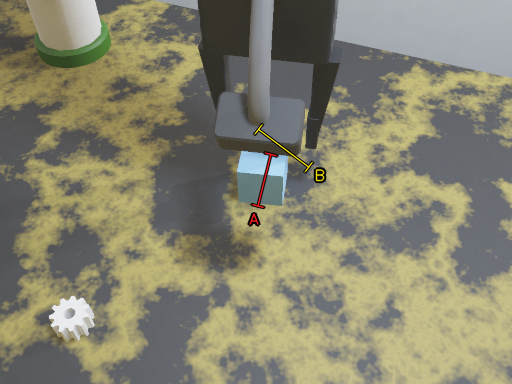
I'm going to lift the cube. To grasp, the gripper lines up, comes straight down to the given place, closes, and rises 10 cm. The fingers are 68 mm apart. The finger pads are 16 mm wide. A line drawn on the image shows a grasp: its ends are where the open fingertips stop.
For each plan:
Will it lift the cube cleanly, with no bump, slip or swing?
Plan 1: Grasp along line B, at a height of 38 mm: No
